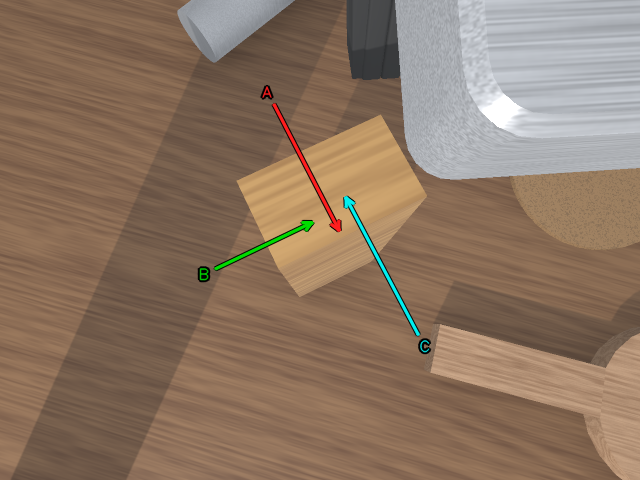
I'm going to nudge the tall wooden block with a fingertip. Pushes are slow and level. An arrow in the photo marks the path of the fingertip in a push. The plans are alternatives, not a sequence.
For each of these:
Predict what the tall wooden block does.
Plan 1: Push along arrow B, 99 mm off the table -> It starts to tip over.
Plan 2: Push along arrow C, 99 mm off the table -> It starts to tip over.
